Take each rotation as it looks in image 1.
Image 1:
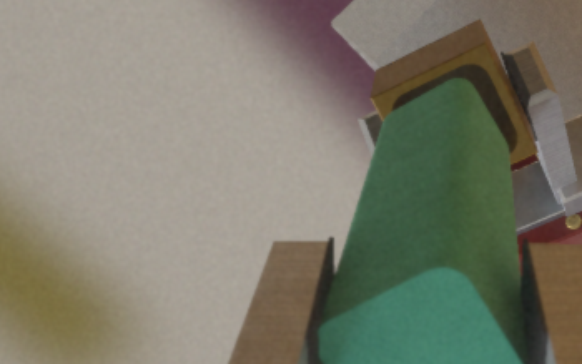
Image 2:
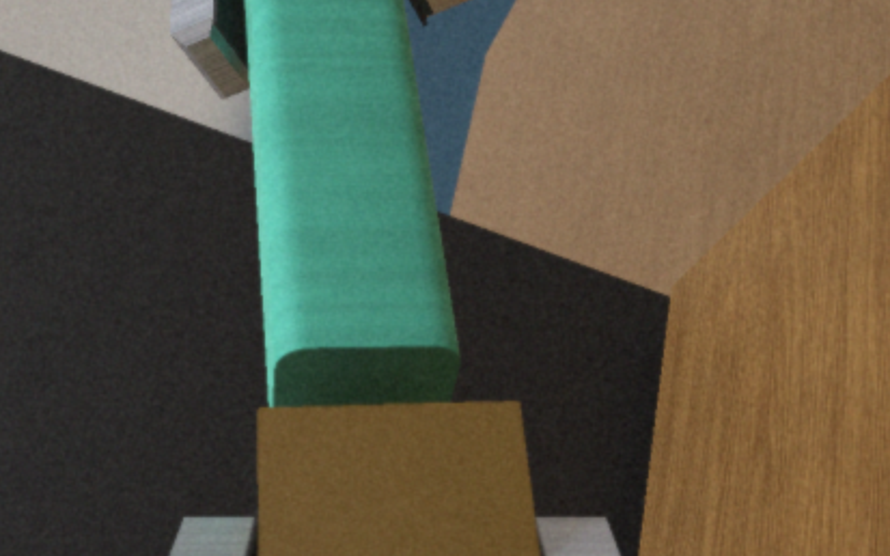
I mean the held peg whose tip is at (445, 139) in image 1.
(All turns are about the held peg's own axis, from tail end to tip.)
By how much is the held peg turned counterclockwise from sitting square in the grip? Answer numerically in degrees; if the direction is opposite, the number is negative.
30.9
